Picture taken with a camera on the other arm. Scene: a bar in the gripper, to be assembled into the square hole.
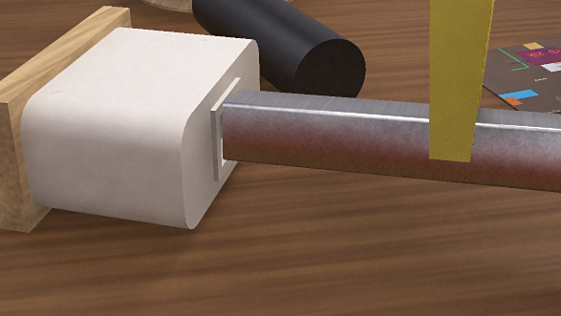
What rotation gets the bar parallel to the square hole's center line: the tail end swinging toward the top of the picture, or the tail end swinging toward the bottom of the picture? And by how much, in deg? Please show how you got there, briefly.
Tip at (231, 123)
50 mm back along its center line: (430, 141)
If it were straight, that would be at (430, 147)
The difference has a component of 6.4 px toward the top of the picture
At about 4.17 px/mm, that's 6.4 / 4.17 = 1.5 mm
Its tail end leans asin(1.5 / 50) = 2° that way, so its tip points toward the bottom of the picture
So: down, 2°

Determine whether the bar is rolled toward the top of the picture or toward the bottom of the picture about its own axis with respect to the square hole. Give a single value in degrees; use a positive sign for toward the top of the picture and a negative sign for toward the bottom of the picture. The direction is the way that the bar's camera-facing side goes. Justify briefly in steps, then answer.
Across its tip, its midline runs from (231, 95) to (231, 151)
Matched to the square hole, that would run from (230, 97) to (233, 149)
So it's rolled about 11° toward the top of the picture
So: 11

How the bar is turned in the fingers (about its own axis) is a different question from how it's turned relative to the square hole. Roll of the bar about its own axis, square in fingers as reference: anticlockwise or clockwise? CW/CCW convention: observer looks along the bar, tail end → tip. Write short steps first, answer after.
Across its tip, its midline runs from (231, 95) to (231, 151)
Square in the fingers, that would run from (234, 94) to (229, 153)
So it's rolled about 16° anticlockwise
So: anticlockwise

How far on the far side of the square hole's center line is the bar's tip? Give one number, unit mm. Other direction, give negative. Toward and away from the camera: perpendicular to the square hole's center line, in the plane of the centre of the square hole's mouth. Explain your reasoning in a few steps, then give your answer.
Tip at (231, 123), square hole at (229, 128)
Gap along the axis ≈ 4.8 mm
Pushed straight in, it lands at (214, 121)
Its miss has a component of 16.7 px nearer to the camera
Scale that way ≈ 1.16 px/mm
Offset = 16.7 / 1.16 = 14.4 mm
So: -14.4
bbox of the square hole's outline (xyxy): [219, 91, 239, 167]
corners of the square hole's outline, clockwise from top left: (237, 91), (239, 140), (221, 167), (219, 116)
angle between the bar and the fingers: 90°
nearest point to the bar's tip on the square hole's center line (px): (246, 130)
